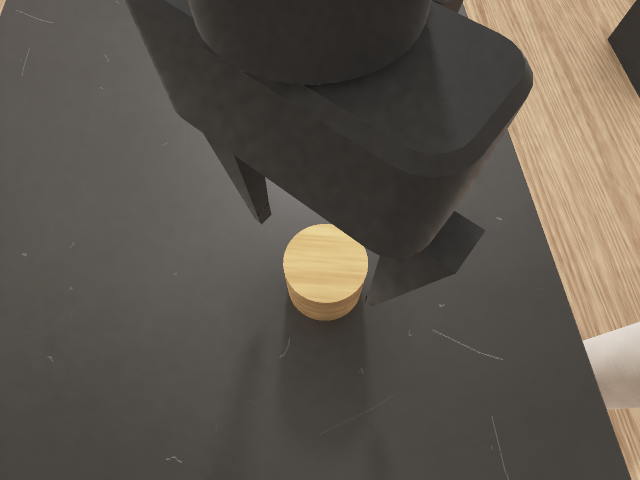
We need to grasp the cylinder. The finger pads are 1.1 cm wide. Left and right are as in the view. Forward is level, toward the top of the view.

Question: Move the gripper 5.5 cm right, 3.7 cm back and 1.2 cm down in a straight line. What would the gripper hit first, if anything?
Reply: The cylinder
